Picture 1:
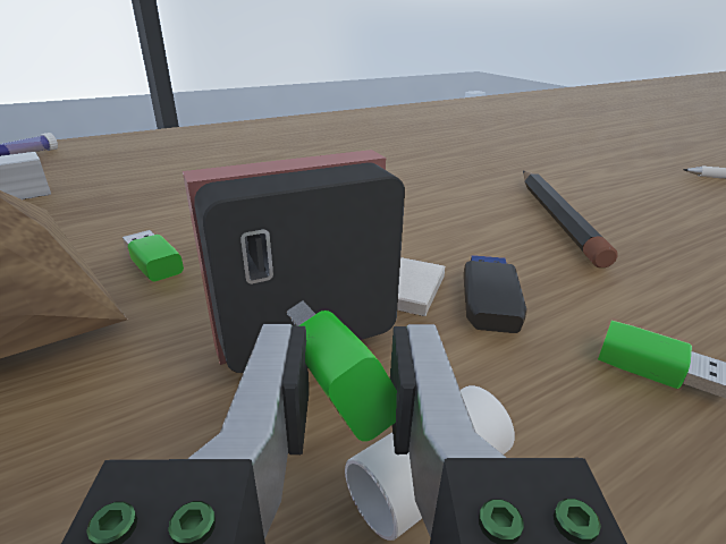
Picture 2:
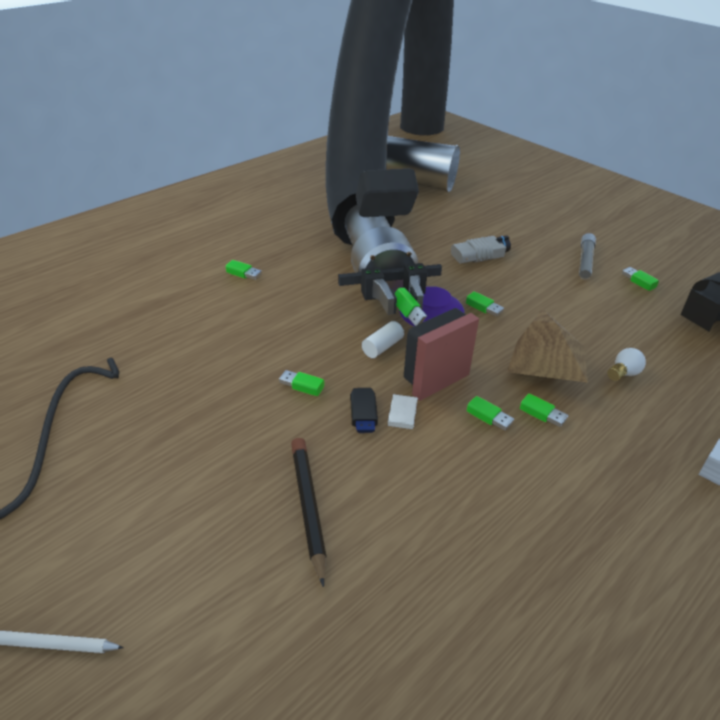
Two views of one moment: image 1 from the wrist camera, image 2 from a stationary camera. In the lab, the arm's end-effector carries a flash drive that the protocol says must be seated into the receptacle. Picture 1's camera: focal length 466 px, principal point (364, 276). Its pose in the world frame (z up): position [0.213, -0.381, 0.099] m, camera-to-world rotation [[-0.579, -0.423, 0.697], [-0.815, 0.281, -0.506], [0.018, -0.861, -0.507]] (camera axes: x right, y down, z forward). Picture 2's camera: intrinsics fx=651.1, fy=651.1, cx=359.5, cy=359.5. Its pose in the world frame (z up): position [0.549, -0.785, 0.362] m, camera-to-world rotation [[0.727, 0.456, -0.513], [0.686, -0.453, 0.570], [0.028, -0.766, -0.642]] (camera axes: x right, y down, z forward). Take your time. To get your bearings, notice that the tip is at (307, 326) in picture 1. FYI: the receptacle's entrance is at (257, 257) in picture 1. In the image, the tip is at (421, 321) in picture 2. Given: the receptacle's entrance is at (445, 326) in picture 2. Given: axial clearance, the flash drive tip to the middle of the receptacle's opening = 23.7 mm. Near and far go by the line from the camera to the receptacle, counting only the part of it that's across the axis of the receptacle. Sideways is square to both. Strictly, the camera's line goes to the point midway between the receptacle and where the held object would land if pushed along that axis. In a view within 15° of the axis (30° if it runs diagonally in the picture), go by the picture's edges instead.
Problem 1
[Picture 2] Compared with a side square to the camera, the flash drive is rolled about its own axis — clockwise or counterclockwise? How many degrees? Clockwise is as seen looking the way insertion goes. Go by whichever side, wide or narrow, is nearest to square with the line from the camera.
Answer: Unclear from this view: somewhere between 36.0 degrees clockwise and 6.0 degrees clockwise. I'd look again from closer, or from another side.
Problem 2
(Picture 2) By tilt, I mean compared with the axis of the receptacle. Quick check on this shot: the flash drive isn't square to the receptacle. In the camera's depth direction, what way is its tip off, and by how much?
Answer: Away from the camera, 8.7°
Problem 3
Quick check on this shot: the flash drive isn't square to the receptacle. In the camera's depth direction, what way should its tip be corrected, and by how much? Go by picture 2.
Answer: Toward the camera, 8.7°
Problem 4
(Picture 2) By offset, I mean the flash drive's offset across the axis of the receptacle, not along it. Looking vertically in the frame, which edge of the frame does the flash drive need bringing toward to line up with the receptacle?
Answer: The top edge
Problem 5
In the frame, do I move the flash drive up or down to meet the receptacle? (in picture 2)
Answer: up
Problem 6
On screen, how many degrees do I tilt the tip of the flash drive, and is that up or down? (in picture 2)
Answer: 11.7°, up
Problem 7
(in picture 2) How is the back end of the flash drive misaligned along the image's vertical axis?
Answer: Tilted up
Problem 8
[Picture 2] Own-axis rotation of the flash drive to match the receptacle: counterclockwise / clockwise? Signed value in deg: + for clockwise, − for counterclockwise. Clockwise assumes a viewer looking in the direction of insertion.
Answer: 22.9
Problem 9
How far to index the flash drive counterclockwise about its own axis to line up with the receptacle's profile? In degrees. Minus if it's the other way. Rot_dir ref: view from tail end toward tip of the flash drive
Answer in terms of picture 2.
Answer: -22.9
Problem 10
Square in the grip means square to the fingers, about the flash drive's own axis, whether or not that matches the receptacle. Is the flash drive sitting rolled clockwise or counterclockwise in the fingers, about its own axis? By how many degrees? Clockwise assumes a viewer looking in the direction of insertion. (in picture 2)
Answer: counterclockwise, 29.1 degrees
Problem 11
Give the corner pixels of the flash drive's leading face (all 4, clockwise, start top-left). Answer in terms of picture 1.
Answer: (285, 311), (302, 299), (328, 340), (312, 351)
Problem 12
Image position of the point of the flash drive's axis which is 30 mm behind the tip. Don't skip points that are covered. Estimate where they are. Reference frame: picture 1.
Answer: (357, 386)
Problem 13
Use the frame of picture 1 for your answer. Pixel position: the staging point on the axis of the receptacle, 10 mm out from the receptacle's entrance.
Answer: (268, 275)
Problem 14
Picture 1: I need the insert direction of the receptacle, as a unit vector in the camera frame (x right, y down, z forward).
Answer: [-0.43, -0.46, 0.77]
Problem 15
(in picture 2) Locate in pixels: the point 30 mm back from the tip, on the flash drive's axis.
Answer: (401, 297)
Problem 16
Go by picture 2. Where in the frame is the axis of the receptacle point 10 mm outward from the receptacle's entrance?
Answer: (437, 320)
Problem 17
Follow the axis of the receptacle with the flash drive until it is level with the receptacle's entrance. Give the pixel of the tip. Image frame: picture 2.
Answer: (440, 335)
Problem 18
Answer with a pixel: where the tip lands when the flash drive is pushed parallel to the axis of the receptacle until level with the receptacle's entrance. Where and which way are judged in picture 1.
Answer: (277, 277)
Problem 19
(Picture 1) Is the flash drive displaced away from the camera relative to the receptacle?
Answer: Yes
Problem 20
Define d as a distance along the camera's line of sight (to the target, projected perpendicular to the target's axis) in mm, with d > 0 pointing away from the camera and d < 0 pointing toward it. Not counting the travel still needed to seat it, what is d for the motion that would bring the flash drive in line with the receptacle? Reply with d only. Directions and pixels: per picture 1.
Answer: -8.3
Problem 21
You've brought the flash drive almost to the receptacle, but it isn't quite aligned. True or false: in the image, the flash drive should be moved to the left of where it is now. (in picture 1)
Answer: True
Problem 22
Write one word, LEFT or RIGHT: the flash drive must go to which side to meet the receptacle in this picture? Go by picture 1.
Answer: LEFT
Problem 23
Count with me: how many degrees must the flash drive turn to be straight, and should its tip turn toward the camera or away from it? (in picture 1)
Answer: 14.2 degrees, toward the camera.
